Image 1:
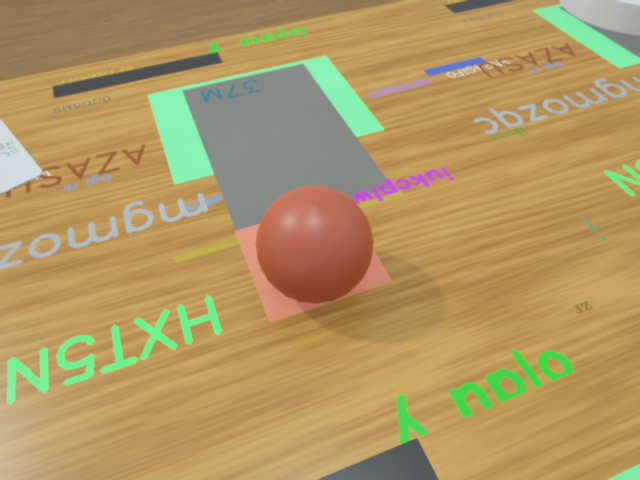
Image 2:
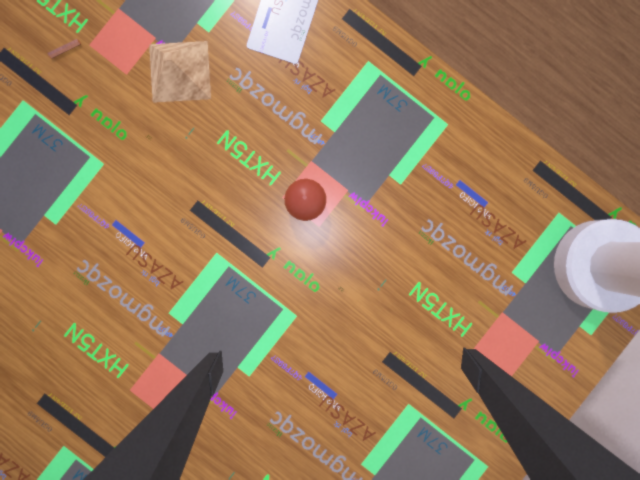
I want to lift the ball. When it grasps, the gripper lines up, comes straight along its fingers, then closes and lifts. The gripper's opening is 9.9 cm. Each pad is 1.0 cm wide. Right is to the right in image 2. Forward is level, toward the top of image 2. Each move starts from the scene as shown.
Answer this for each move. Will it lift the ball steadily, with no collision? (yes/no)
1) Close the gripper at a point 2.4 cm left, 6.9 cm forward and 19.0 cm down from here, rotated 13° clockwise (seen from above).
no
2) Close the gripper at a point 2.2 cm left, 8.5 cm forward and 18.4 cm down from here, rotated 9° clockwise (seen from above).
yes
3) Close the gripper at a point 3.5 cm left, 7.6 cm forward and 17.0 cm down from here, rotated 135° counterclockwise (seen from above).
no
